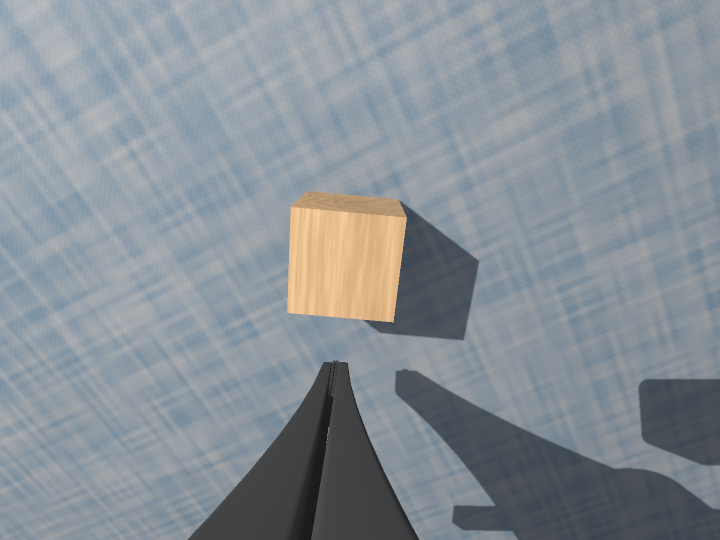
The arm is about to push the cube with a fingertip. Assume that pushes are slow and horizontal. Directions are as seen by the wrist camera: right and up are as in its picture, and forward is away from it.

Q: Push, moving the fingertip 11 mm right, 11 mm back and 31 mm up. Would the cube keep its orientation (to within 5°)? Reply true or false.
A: false

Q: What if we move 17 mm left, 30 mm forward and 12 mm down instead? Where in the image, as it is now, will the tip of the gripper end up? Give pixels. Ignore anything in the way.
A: (296, 386)

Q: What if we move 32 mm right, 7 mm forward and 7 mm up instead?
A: (432, 347)

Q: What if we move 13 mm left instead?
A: (294, 375)

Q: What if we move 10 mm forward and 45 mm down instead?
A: (337, 498)

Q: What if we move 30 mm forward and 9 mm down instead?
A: (340, 377)
